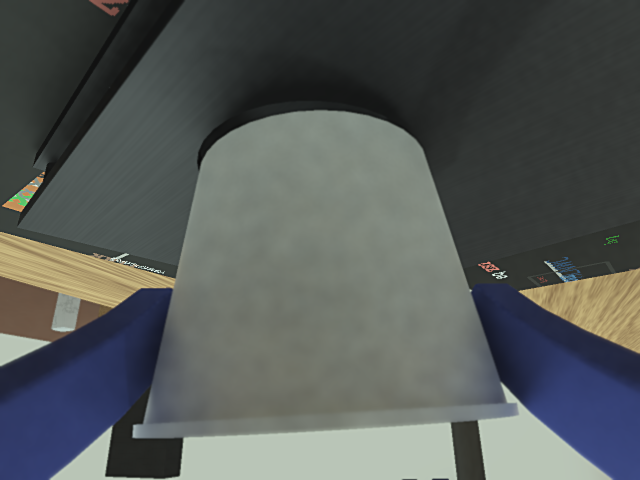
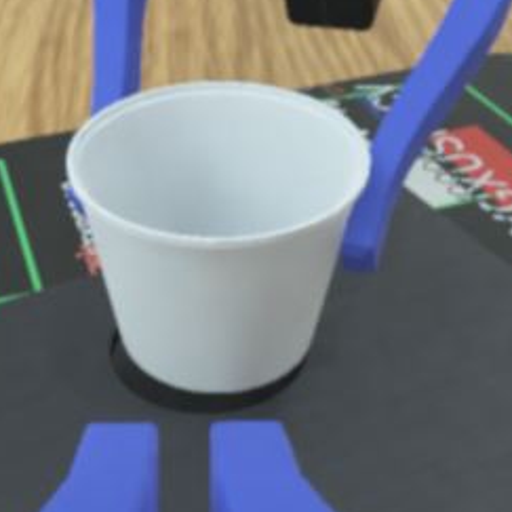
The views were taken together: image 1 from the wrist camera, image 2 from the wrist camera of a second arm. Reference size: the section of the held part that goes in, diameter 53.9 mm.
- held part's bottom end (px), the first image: [314, 180]
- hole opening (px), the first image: [310, 175]
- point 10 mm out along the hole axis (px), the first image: [310, 210]
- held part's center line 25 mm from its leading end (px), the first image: [319, 278]
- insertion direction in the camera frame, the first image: [-0.01, -0.93, 0.37]
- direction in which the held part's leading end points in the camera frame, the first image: [-0.05, -0.94, 0.34]
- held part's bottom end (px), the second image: [216, 324]
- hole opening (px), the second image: [208, 343]
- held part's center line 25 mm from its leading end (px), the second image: [217, 253]
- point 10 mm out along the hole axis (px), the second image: [207, 316]
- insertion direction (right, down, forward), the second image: [0.05, 0.75, 0.65]
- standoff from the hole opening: 4.1 mm
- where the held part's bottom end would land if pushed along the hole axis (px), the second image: [217, 335]
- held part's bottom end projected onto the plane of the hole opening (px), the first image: [314, 166]

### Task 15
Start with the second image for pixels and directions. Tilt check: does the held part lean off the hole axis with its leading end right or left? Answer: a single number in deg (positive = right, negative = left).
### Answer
-1.7

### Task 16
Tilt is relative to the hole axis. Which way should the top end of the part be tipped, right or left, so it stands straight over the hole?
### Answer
It should be tipped left.

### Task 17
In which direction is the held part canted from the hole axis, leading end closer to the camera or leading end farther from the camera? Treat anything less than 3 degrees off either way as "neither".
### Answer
neither

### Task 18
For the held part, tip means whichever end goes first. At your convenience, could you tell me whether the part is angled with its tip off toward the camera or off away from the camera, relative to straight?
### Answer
Away

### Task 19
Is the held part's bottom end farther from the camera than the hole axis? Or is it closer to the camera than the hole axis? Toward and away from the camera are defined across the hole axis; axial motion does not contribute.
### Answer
farther

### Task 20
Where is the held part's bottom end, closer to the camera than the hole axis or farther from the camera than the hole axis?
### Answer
farther

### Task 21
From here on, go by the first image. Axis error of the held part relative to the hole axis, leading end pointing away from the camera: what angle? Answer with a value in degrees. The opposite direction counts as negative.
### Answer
-1.4

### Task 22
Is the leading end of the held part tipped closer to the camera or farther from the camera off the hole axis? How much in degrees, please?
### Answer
1.4 degrees closer

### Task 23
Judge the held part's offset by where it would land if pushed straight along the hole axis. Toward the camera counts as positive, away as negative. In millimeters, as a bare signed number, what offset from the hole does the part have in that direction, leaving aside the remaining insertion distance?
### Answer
4.2
